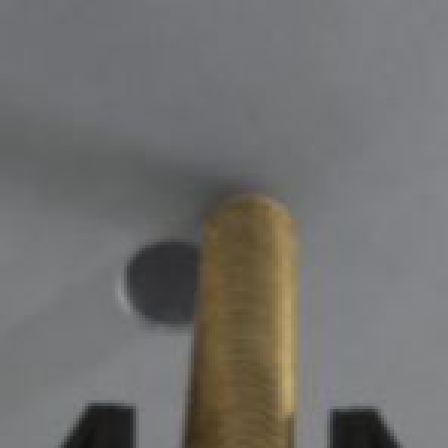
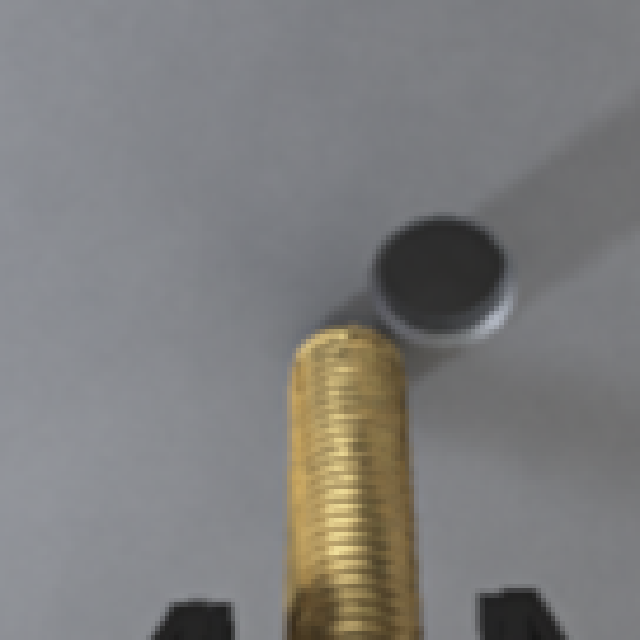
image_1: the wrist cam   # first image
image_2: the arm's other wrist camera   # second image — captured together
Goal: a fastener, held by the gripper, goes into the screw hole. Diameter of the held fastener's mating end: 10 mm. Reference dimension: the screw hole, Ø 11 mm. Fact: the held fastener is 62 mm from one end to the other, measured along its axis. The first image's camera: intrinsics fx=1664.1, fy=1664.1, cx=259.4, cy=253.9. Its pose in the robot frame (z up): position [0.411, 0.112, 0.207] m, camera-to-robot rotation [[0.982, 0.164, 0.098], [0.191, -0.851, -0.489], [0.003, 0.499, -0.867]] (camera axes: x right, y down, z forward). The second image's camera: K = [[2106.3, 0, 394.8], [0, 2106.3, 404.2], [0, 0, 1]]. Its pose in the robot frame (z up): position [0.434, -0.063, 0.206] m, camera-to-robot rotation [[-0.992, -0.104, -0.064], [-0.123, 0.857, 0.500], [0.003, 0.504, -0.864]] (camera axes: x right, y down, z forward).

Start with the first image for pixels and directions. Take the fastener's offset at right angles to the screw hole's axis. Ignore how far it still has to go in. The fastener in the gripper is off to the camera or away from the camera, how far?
To the camera, 8.0 mm.
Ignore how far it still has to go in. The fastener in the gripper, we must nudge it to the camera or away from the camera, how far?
Away from the camera, 8.0 mm.
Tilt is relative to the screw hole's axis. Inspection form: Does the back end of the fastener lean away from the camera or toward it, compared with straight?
The back end leans 2° toward the camera.
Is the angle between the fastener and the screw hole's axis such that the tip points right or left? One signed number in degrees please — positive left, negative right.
-1
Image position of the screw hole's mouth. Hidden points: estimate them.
(172, 287)
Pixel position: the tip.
(249, 233)
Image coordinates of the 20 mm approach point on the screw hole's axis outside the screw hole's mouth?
(163, 389)
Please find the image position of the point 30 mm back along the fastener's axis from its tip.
(240, 382)
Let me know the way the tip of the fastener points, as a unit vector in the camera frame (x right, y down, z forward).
[0.02, -0.47, 0.88]
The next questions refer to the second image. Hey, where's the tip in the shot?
(348, 373)
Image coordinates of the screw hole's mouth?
(443, 282)
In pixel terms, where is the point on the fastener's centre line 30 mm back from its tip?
(352, 583)
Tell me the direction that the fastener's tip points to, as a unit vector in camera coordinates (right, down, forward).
[-0.03, -0.53, 0.85]
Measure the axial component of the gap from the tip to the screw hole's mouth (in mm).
1.2 mm
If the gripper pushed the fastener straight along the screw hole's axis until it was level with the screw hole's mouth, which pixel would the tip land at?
(348, 366)
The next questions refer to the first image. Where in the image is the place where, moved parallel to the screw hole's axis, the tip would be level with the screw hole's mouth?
(249, 227)
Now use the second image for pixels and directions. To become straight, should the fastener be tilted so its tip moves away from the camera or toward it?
It should be tilted so its tip moves away from the camera.
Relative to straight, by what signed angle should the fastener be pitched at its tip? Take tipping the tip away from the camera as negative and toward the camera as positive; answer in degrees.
-2°
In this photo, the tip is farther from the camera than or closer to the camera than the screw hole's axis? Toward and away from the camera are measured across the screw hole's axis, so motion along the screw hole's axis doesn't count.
farther
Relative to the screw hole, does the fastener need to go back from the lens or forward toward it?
Forward toward the lens, 8.1 mm.
